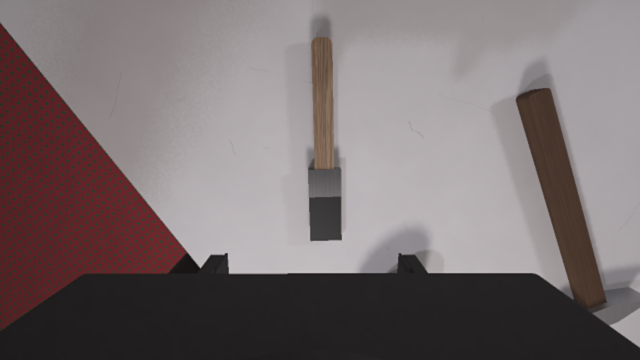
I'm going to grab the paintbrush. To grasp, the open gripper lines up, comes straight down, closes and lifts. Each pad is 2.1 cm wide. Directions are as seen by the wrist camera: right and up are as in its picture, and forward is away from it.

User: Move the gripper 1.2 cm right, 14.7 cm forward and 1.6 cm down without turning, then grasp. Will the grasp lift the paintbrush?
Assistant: Yes

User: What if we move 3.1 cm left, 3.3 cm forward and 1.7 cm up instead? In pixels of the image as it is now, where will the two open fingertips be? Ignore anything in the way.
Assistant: [195, 226] and [332, 227]

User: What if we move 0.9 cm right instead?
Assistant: [246, 272] and [414, 272]

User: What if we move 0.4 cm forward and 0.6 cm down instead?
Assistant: [231, 281] and [394, 281]

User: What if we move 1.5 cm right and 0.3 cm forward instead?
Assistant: [261, 270] and [425, 269]

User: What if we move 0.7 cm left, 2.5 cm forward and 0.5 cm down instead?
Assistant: [230, 266] and [373, 266]

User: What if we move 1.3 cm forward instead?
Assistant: [236, 264] and [390, 264]

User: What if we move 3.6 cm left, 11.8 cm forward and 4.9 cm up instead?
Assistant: [231, 176] and [323, 176]
